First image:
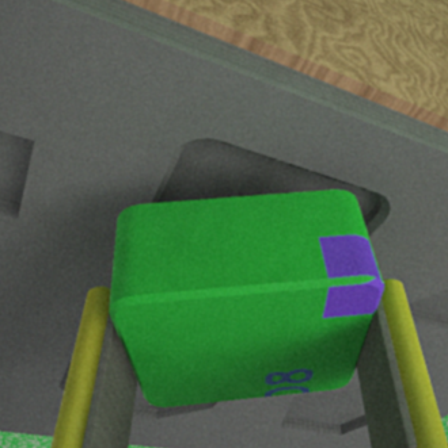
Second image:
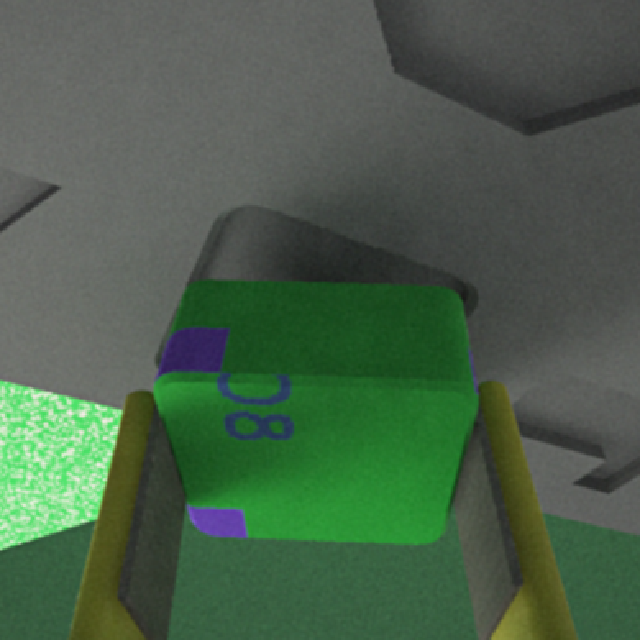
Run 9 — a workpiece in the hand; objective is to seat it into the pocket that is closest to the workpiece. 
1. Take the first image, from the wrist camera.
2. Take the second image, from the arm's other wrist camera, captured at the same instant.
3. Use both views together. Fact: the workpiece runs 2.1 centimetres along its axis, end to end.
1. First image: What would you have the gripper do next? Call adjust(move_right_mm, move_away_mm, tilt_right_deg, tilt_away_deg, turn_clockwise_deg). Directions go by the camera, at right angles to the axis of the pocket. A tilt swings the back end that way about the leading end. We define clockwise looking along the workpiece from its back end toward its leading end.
adjust(2.5, 1.8, -3, -2, 26)

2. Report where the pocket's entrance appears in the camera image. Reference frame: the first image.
(250, 241)

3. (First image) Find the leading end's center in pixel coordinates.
(240, 264)

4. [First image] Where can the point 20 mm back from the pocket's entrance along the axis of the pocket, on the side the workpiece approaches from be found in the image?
(255, 319)

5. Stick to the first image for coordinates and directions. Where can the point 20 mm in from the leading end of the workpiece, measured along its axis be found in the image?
(249, 351)

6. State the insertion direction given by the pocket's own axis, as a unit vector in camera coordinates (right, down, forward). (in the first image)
[-0.05, -0.72, 0.69]

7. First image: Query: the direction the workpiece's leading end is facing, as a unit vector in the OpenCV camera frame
[-0.11, -0.75, 0.66]

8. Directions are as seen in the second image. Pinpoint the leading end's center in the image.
(322, 372)

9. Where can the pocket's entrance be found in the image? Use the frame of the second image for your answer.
(308, 334)

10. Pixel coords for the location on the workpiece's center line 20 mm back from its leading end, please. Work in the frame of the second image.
(316, 471)

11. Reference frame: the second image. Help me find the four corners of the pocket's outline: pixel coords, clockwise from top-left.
(233, 201), (481, 292), (360, 426), (156, 372)

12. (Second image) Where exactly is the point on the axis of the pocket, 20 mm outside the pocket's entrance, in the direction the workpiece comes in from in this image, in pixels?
(307, 426)

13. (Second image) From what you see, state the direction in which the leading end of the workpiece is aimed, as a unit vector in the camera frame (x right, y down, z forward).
[0.04, -0.67, 0.74]

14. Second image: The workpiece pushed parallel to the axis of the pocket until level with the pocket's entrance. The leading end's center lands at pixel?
(322, 340)

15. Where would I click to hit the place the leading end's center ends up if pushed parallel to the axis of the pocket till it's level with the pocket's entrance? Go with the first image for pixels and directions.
(239, 237)

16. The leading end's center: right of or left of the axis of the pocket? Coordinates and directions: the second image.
Right

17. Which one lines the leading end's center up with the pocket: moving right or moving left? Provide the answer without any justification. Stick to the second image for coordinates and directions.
Left
